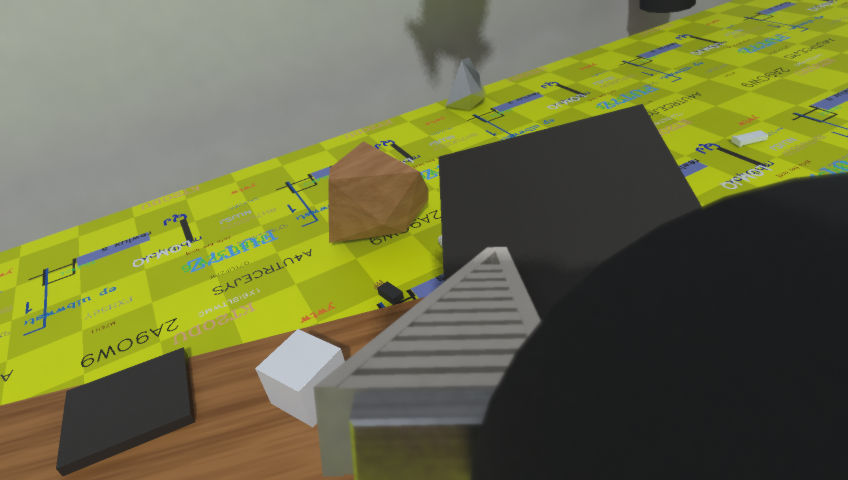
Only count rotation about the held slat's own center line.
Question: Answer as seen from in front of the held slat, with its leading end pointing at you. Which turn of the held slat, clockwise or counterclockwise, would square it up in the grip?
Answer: counterclockwise
